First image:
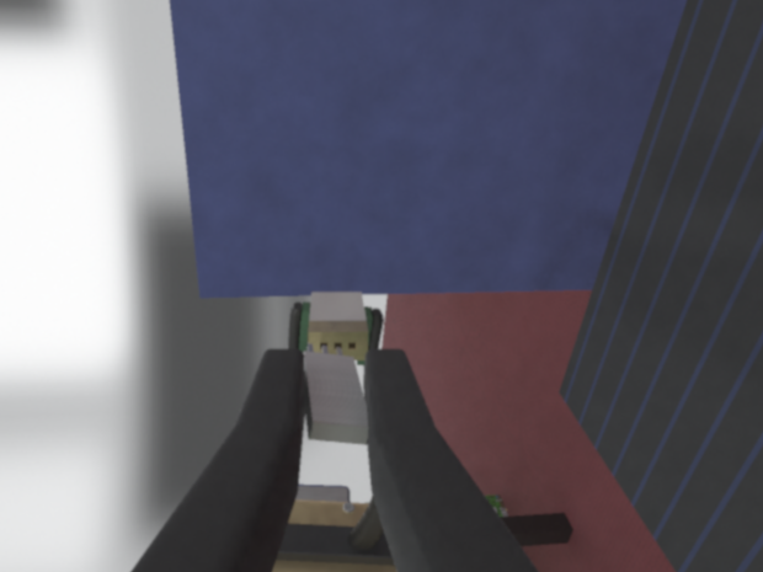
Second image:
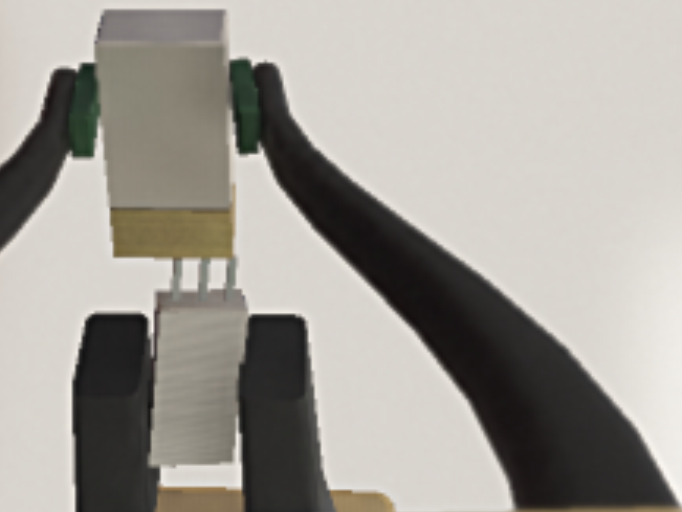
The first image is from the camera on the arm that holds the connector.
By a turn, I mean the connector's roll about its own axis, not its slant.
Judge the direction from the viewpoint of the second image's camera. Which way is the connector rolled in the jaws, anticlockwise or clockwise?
anticlockwise
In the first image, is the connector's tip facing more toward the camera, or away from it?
away
